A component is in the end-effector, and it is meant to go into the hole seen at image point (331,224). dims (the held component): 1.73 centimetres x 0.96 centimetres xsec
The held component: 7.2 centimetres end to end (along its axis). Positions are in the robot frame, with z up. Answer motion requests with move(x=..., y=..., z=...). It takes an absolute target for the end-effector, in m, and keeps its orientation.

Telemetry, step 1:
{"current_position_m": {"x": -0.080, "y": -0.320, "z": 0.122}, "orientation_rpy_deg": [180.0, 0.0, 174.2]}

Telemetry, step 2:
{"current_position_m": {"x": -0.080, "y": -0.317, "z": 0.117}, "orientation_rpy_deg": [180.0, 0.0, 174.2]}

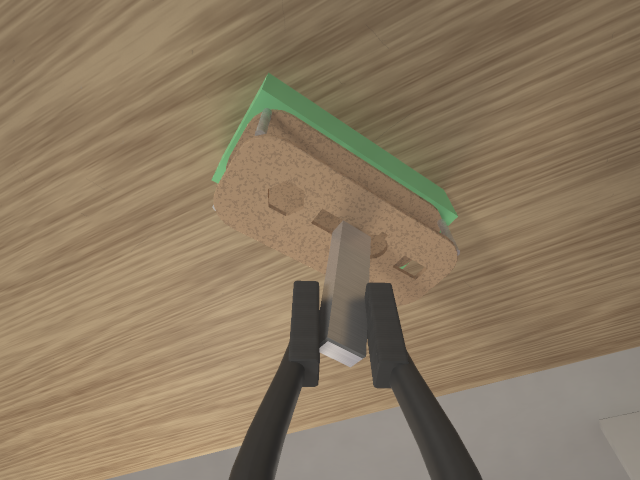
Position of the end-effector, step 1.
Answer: {"x": -0.080, "y": -0.320, "z": 0.122}
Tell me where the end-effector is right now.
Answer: {"x": -0.080, "y": -0.317, "z": 0.117}
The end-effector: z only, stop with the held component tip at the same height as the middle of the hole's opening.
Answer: move(x=-0.080, y=-0.317, z=0.114)
